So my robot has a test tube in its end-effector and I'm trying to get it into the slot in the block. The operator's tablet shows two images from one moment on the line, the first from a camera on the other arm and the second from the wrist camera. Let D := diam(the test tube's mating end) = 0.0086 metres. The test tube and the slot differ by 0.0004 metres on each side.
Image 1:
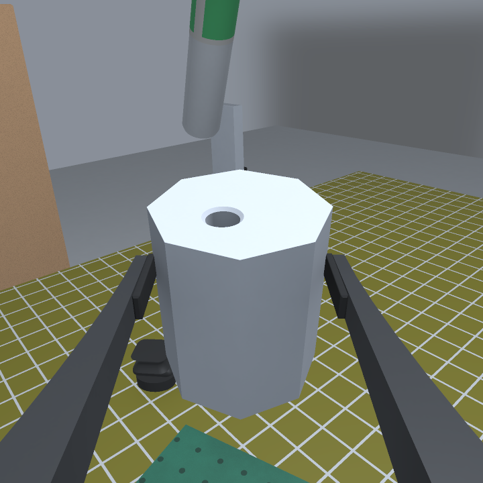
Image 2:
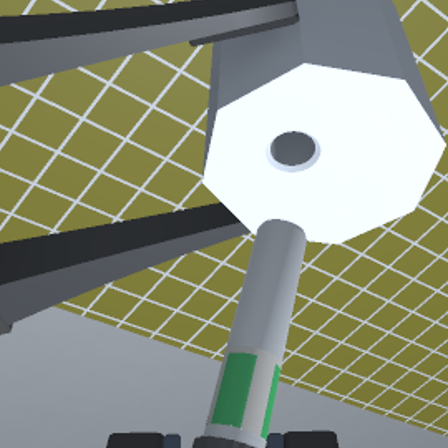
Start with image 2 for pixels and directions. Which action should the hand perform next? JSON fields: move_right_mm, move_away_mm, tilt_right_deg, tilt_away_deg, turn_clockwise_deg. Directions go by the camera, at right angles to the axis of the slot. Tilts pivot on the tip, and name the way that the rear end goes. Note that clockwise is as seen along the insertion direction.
{"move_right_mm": 2.9, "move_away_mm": 4.1, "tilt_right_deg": 15, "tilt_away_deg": -12, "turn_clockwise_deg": 0}
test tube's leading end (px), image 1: (200, 128)
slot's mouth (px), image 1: (222, 216)
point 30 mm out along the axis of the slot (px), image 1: (219, 101)
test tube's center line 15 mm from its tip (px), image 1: (207, 66)
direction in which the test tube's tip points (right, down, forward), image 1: [-0.16, 0.65, 0.74]
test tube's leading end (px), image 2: (282, 231)
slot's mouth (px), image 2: (293, 152)
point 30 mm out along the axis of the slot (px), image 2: (303, 271)
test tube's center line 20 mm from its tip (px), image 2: (256, 346)
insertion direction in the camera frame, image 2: [-0.04, -0.60, 0.80]
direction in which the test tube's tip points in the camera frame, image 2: [0.20, -0.74, 0.64]
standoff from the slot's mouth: 24.6 mm
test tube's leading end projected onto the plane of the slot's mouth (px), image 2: (277, 137)
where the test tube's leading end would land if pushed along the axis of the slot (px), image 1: (205, 221)
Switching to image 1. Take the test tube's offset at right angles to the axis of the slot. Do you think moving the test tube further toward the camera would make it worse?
Yes
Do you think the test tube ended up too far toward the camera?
Yes
